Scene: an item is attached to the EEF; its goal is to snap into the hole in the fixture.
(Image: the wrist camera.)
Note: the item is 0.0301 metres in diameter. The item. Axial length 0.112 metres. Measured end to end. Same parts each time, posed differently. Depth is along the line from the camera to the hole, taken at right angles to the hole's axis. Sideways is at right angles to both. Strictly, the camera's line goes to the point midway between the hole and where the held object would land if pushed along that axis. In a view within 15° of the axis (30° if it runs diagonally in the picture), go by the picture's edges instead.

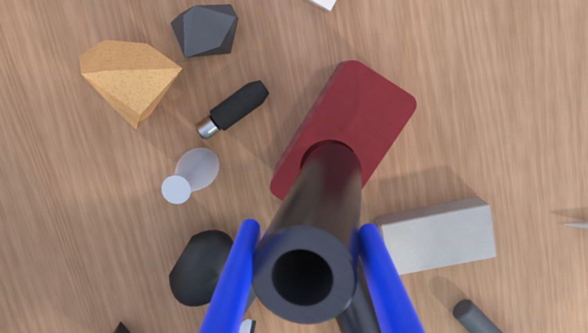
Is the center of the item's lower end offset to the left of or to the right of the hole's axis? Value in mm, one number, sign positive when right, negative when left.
0.6
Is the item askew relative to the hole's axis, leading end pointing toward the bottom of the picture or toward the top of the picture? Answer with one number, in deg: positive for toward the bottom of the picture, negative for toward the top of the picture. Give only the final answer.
-1.6
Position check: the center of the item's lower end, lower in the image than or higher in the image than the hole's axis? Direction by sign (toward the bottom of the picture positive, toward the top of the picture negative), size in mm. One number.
-2.3
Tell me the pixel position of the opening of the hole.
(329, 168)
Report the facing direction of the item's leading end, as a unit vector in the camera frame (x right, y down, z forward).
[0.16, -0.25, 0.96]
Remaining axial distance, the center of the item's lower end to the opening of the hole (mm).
Can't tell exactly when looking along the axis: about 14 to 40 mm. A look from the side would help.

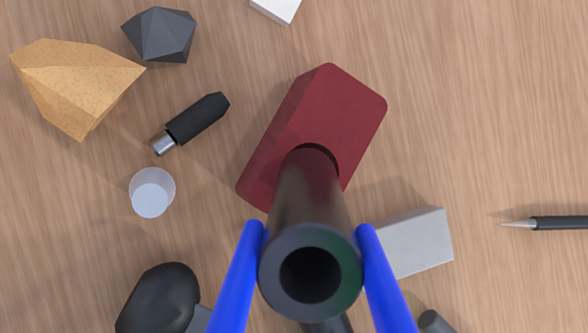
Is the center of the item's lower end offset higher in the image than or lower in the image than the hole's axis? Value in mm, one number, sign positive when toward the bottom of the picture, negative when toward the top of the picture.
1.7
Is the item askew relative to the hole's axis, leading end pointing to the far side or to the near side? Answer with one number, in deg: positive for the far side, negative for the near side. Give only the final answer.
15.0
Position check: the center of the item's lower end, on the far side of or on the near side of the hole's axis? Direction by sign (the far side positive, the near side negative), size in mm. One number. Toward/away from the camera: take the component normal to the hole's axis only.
-3.2
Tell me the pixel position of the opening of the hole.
(310, 173)
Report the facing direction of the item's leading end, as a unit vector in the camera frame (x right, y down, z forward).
[0.02, -0.22, 0.98]
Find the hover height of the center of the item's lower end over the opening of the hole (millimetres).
5.3

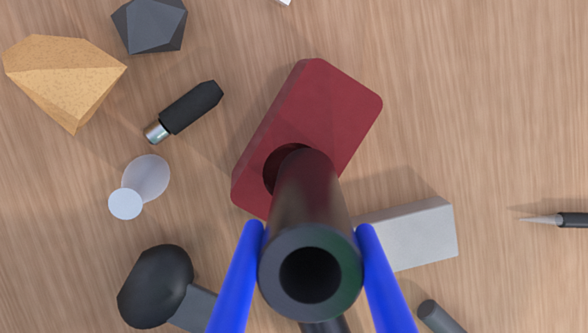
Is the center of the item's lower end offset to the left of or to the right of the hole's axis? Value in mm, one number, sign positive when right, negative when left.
5.3
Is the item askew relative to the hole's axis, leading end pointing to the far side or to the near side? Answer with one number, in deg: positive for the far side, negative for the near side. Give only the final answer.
4.0
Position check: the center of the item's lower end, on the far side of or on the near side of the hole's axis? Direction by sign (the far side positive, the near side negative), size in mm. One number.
3.8
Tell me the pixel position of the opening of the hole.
(294, 173)
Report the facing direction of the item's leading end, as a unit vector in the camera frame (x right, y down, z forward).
[0.02, -0.22, 0.98]
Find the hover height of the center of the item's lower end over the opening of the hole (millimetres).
2.2
